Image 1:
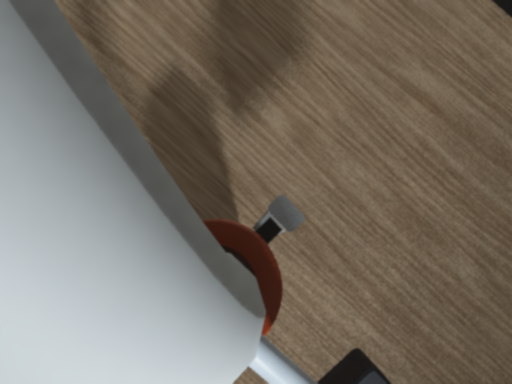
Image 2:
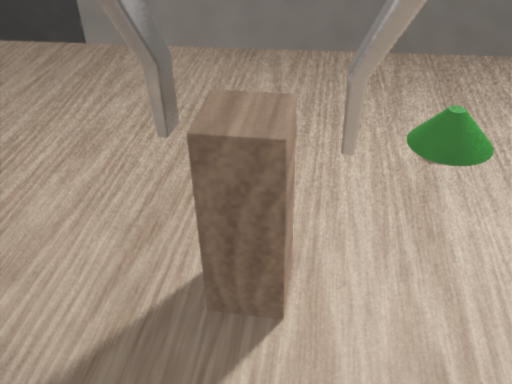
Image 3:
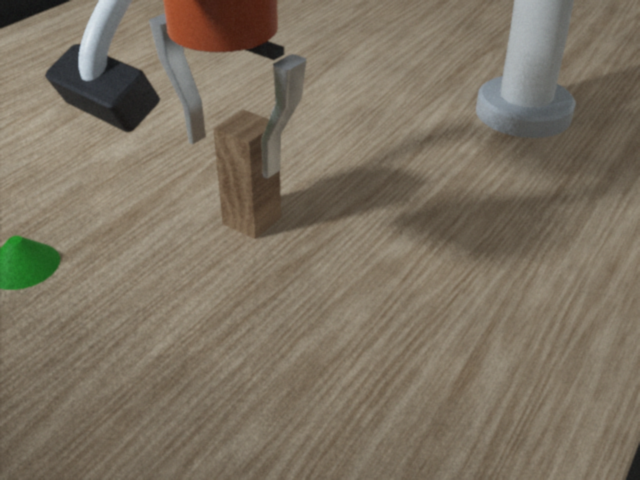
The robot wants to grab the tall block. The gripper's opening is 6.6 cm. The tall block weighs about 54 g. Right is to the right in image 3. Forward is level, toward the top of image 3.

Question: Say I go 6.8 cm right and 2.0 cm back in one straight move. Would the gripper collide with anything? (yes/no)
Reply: yes
